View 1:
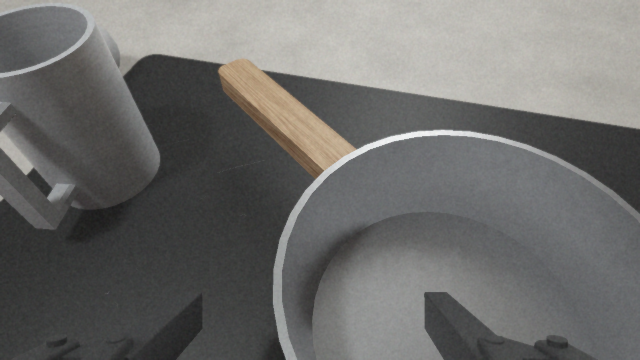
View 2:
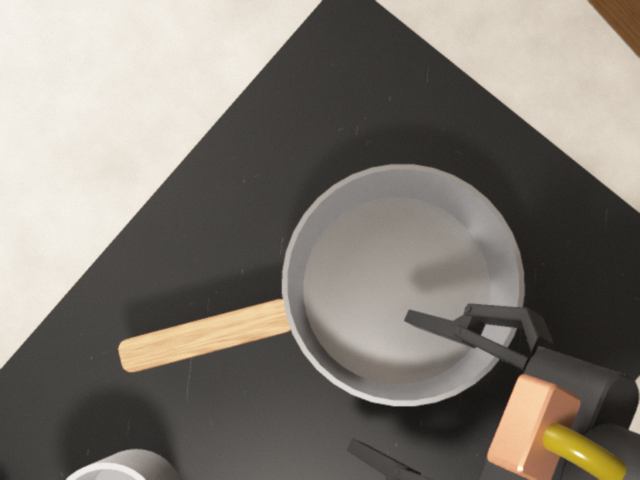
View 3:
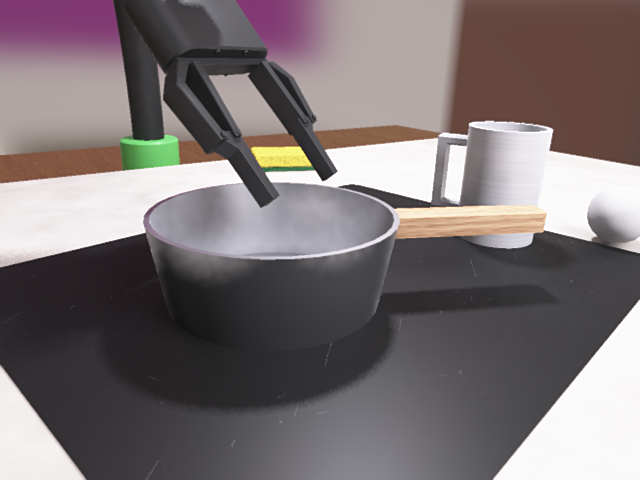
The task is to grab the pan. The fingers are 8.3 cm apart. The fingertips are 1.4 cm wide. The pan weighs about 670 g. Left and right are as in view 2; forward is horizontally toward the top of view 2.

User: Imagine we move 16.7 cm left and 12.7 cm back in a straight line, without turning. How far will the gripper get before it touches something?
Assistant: About 6.0 cm
